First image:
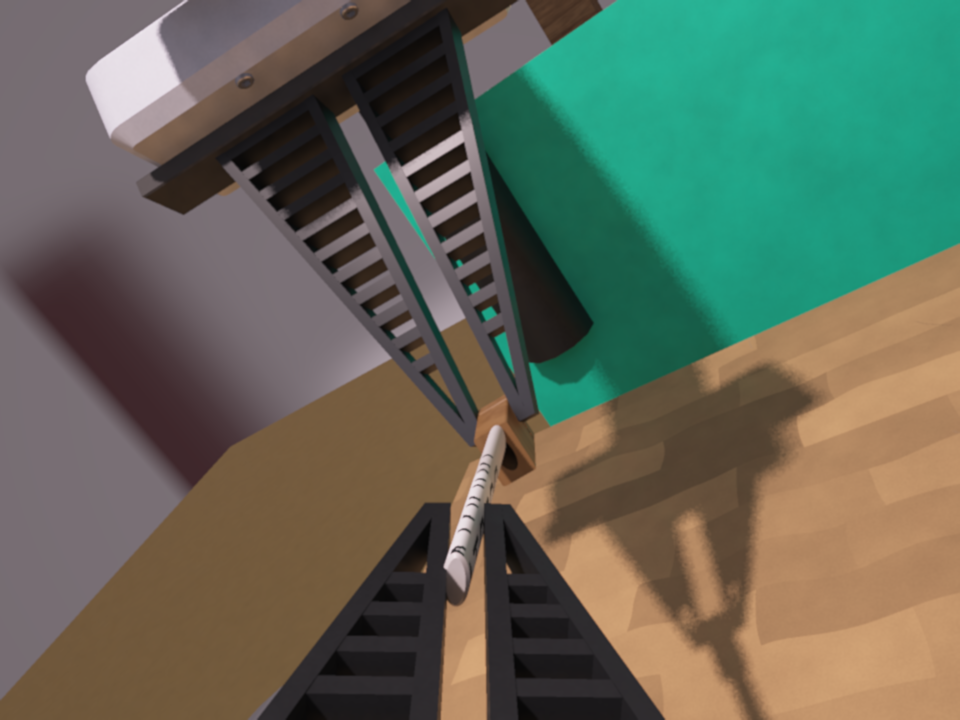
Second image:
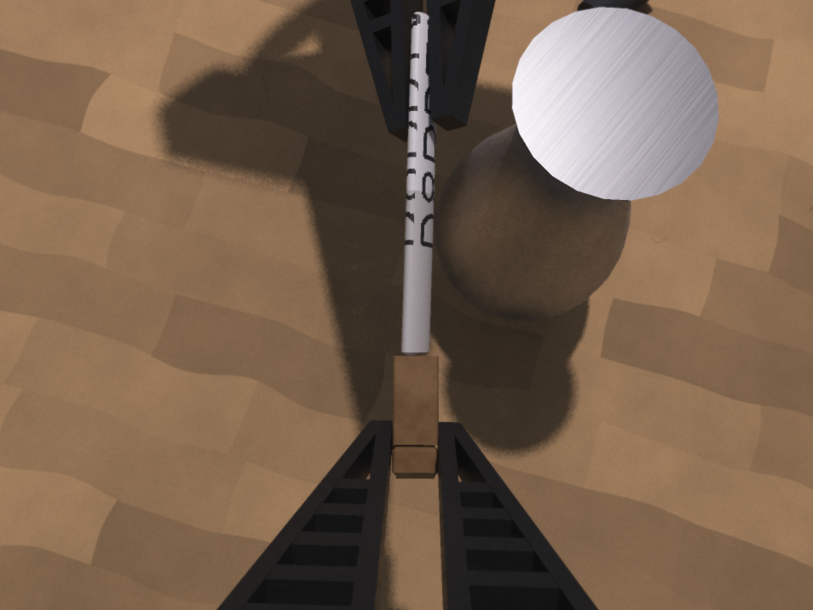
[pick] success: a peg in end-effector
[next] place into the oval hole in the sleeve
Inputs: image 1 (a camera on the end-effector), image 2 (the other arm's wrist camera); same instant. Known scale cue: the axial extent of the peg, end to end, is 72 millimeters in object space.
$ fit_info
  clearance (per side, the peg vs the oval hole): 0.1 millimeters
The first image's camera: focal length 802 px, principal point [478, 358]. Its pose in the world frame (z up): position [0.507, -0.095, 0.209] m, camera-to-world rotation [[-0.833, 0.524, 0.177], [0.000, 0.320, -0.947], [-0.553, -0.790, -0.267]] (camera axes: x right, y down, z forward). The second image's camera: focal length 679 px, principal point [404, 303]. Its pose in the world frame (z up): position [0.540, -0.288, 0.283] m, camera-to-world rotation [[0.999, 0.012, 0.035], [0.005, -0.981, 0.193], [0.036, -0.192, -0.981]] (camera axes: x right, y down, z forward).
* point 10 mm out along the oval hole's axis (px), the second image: [415, 310]
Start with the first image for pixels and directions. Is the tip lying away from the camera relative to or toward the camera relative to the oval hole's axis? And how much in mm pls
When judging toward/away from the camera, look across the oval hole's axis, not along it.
toward, 3.0 mm
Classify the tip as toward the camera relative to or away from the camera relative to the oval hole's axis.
toward
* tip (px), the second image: [415, 354]
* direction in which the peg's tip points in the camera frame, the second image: [-0.03, 1.00, -0.02]
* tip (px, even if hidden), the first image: [496, 442]
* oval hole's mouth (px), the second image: [414, 356]
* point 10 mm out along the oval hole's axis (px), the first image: [504, 470]
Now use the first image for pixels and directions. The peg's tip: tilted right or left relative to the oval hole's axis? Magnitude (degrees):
right, 4°
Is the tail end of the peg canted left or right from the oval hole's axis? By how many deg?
left, 4°
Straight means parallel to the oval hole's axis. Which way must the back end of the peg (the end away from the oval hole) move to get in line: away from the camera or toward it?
Away from the camera
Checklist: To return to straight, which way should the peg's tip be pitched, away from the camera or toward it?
The tip should be pitched 3° toward the camera.
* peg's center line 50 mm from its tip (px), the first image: [472, 524]
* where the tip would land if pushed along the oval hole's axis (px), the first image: [496, 442]
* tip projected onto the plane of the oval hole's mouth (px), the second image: [415, 356]
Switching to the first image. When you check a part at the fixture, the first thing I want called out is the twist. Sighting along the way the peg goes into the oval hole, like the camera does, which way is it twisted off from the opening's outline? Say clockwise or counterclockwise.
clockwise
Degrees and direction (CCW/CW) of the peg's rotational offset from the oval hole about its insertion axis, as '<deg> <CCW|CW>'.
34 CW
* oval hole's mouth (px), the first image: [505, 454]
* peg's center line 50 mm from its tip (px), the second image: [422, 120]
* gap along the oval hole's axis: 0.4 mm
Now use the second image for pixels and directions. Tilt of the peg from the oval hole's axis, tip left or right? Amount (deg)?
left, 1°
